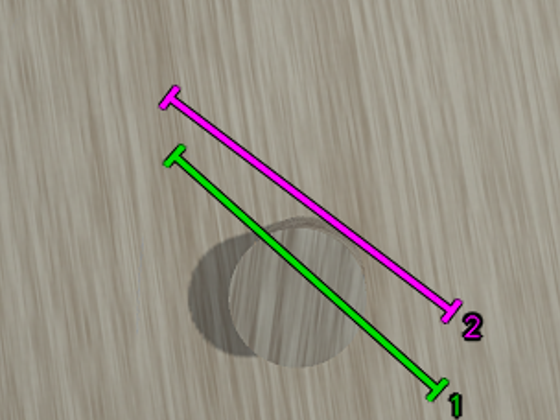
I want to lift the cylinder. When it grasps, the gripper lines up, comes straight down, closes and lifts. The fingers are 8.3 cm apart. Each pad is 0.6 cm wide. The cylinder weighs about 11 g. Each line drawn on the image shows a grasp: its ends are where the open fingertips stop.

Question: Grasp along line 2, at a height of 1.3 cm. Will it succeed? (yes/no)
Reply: no
